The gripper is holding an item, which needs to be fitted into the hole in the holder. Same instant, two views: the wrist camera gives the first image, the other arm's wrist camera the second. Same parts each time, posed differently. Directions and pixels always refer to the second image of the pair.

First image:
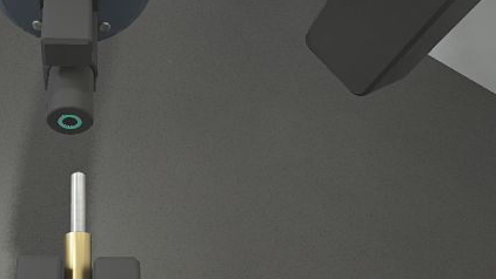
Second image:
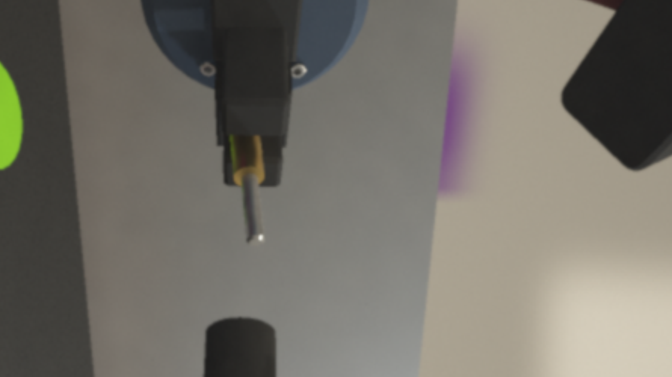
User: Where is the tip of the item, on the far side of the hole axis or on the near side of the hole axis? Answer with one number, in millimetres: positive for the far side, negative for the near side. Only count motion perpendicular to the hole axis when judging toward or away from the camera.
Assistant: -2.8
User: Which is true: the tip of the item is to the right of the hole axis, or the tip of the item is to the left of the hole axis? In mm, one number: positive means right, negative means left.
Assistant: 3.0
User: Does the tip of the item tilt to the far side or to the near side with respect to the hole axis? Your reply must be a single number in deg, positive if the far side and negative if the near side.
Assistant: 1
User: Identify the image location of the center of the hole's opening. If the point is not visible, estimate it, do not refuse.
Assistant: (240, 331)
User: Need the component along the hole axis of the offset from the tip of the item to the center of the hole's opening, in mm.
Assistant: 20.2 mm

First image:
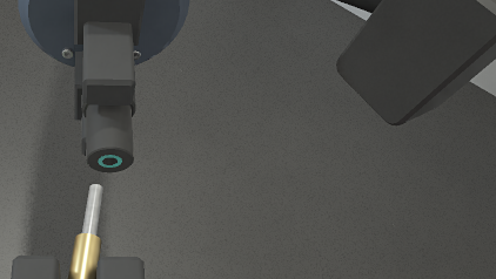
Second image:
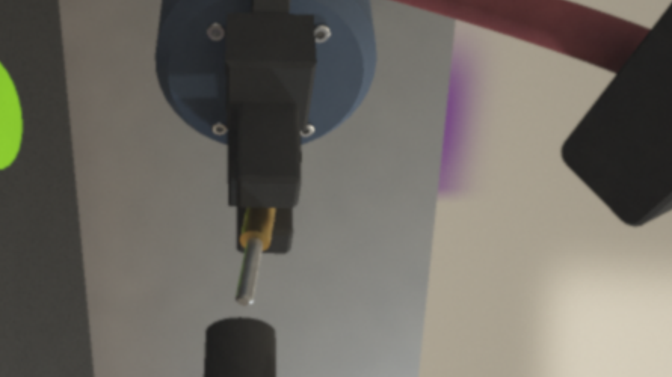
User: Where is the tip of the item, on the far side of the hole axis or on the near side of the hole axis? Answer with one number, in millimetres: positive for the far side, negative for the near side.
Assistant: 4.1
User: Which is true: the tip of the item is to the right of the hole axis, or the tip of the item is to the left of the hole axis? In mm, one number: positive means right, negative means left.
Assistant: 0.5
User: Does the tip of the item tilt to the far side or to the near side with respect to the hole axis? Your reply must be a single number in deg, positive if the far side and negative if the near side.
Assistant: -8
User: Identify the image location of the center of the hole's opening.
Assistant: (240, 331)
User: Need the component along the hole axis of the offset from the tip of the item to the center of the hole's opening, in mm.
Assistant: 9.1 mm
